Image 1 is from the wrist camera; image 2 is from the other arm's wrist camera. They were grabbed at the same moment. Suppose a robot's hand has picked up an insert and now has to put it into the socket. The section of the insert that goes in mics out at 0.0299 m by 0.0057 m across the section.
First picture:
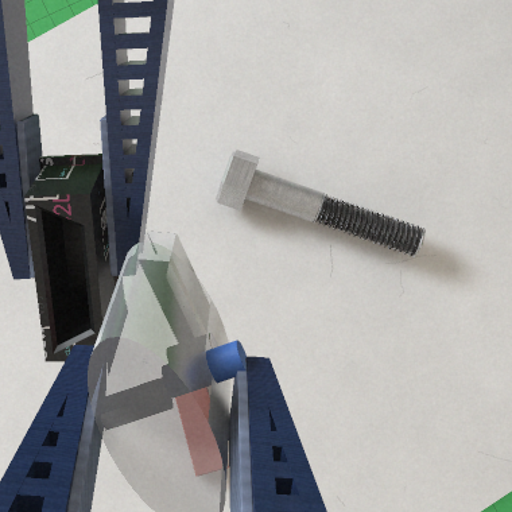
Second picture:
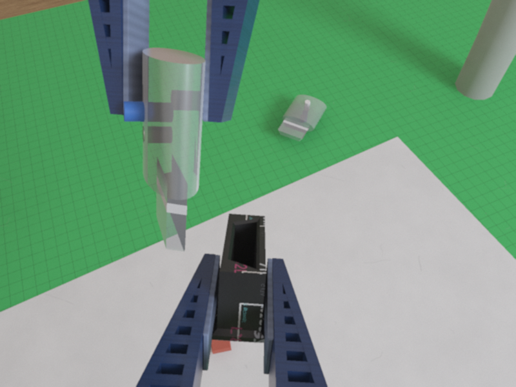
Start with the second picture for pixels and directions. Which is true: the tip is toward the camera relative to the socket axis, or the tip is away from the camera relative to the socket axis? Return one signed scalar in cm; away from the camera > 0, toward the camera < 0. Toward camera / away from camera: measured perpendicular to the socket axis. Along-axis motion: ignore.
0.3
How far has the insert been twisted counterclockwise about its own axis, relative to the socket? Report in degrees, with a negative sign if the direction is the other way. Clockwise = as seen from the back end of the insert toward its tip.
20
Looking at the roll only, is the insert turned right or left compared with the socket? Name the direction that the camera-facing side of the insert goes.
Right
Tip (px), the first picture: x=186, y=281
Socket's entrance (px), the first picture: x=66, y=281
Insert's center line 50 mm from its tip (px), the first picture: x=164, y=402
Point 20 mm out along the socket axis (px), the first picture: x=50, y=321
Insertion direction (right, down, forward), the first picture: [0.04, -0.36, 0.93]
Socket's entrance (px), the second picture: x=245, y=240
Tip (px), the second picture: x=168, y=231
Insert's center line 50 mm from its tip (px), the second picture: x=172, y=90
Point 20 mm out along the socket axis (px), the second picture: x=248, y=188
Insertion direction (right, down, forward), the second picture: [-0.07, 0.92, 0.39]
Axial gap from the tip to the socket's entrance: 0.1 cm
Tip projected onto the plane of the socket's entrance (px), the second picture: x=168, y=234
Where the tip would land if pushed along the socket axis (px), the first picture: x=186, y=279
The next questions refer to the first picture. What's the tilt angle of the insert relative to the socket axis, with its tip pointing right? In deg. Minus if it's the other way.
2
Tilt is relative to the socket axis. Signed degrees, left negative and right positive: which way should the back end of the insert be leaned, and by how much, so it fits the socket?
+2°
